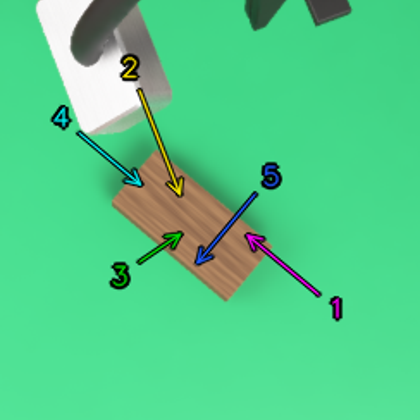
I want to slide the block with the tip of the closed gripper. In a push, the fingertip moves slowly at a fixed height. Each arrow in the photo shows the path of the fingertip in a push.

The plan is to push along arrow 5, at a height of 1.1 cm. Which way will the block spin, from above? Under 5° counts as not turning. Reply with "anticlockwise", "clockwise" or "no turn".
clockwise
